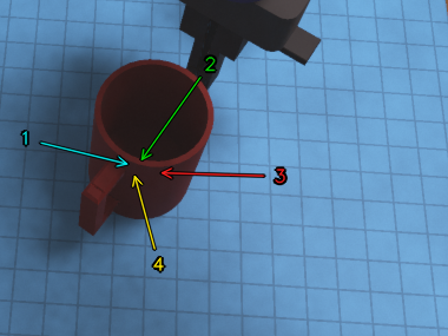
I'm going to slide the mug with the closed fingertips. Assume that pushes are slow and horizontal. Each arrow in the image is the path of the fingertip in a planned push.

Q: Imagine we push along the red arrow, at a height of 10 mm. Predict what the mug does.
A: It slides along with almost no turn.
